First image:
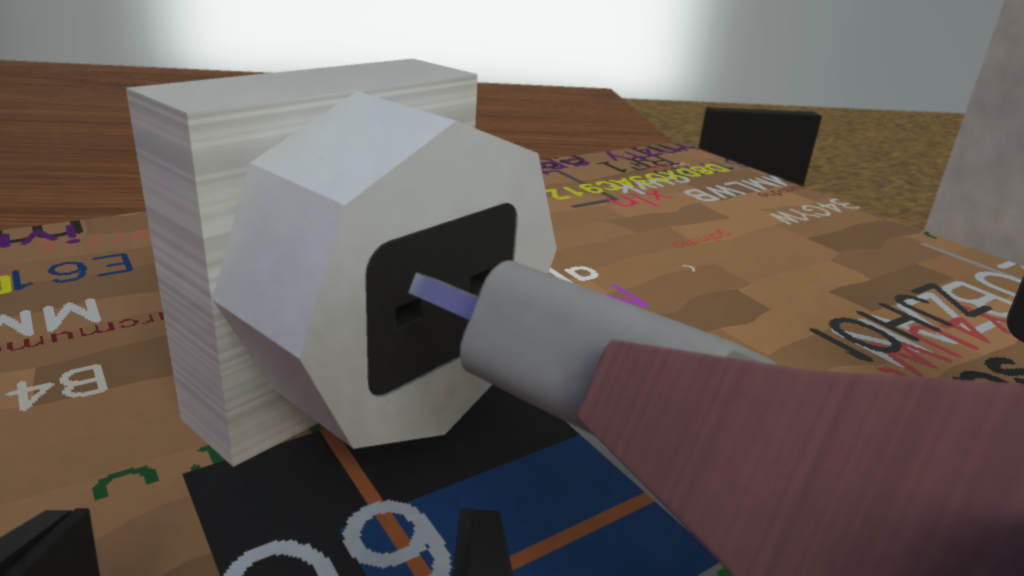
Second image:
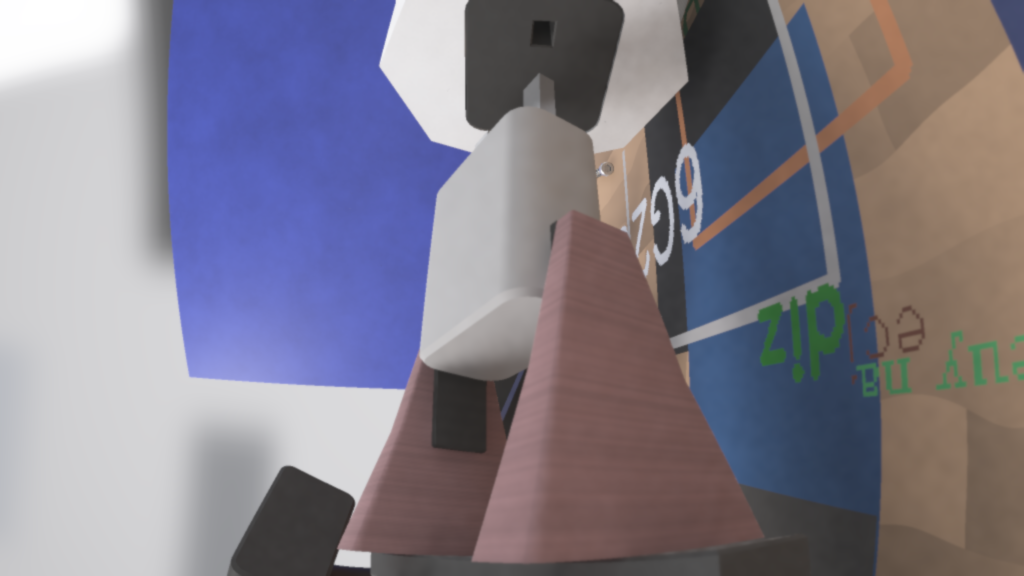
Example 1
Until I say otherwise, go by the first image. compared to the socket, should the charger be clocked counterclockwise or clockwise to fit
counterclockwise
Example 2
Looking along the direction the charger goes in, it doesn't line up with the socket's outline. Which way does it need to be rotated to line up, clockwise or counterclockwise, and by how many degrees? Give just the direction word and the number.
counterclockwise 30
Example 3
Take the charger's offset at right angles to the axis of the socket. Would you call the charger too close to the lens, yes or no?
Yes
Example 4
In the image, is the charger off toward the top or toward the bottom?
Top
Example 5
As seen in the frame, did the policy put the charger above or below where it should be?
Above
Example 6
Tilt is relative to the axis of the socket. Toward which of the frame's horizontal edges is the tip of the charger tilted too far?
Toward the bottom edge
